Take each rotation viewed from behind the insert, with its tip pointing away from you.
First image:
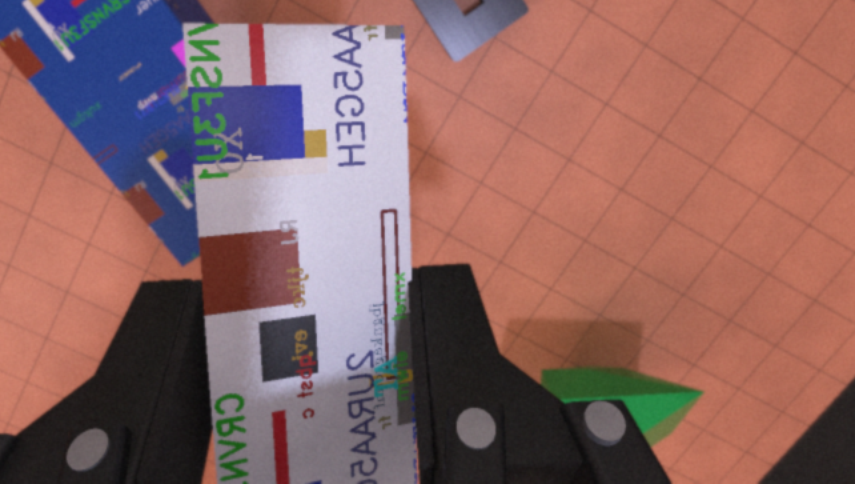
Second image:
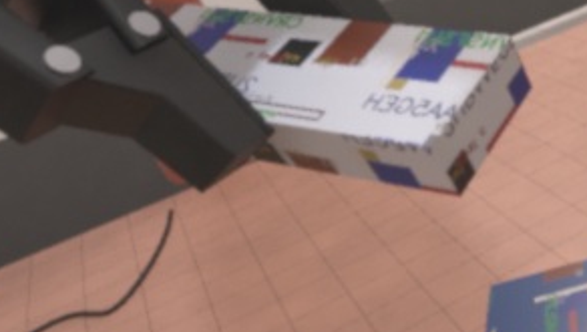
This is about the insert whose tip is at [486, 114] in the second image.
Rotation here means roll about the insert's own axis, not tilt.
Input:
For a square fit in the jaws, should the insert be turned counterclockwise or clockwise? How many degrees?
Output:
counterclockwise, 16°
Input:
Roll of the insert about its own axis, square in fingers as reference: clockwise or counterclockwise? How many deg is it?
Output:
clockwise, 16°
